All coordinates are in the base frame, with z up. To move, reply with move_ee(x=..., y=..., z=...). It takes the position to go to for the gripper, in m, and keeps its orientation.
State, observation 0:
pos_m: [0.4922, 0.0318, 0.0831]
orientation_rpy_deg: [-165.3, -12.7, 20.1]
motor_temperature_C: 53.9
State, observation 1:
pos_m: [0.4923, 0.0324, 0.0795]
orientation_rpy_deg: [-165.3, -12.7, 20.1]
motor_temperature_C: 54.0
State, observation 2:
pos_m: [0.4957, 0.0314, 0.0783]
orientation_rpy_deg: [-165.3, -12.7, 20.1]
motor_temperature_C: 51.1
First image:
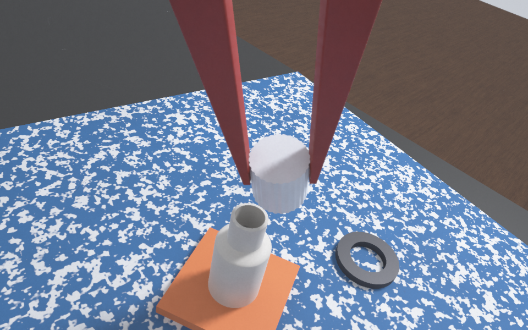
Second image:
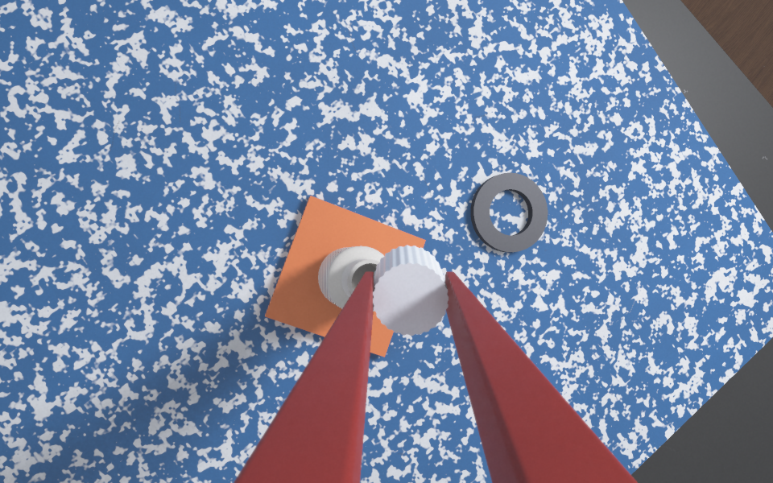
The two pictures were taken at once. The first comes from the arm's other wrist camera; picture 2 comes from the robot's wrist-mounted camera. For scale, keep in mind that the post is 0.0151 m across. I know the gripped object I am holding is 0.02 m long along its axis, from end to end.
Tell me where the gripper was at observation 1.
[0.4923, 0.0324, 0.0795]
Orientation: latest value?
[-165.3, -12.7, 20.1]
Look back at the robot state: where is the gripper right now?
[0.4957, 0.0314, 0.0783]
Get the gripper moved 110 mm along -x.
move_ee(x=0.3857, y=0.0314, z=0.0783)
